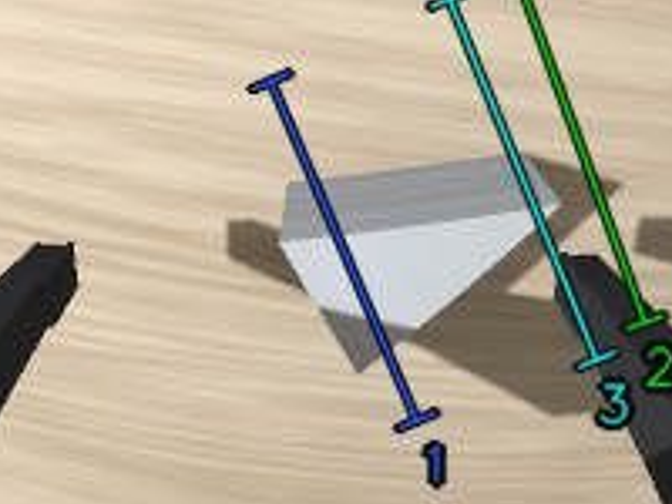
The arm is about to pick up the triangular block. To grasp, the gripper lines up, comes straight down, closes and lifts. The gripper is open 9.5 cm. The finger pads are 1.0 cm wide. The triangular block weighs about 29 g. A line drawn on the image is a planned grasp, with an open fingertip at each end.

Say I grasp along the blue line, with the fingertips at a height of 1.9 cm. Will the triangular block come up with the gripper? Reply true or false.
true
